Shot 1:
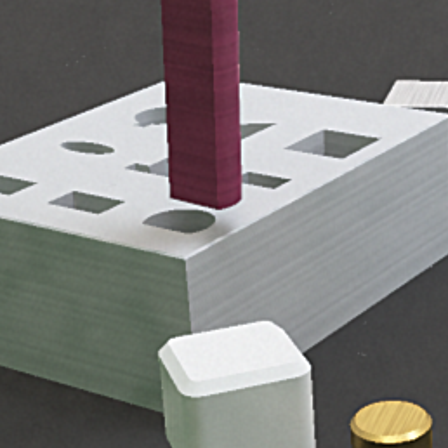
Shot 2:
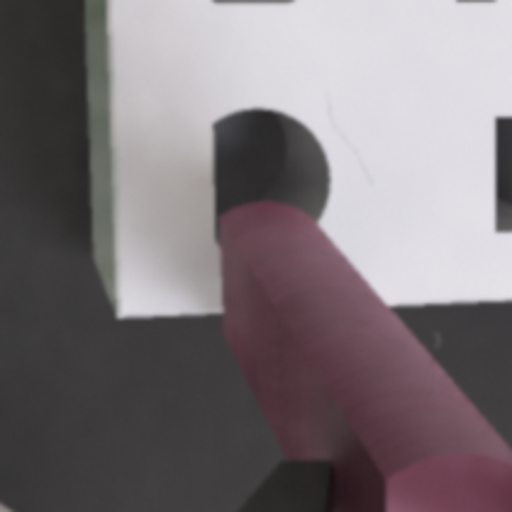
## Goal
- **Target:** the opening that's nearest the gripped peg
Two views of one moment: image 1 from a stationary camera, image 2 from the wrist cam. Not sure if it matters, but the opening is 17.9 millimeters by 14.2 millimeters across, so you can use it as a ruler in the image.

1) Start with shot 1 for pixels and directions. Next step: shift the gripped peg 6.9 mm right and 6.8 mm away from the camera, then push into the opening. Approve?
Not yet. That move goes the wrong way. Swing the gripped peg's rear end 2° left, pivoting on its leading end. Shift the gripped peg 6.9 mm left and 6.8 mm away from the camera. Then guide it straight in.
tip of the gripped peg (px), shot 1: (206, 197)
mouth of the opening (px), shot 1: (178, 221)
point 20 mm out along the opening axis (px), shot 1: (172, 144)
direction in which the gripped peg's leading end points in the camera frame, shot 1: [-0.01, 0.93, 0.36]
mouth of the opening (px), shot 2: (257, 182)
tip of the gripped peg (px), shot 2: (263, 274)
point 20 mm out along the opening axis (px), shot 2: (283, 206)
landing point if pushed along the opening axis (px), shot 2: (253, 262)
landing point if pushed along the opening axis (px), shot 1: (208, 229)
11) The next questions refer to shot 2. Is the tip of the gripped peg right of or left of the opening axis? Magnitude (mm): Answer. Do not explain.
left, 0.6 mm
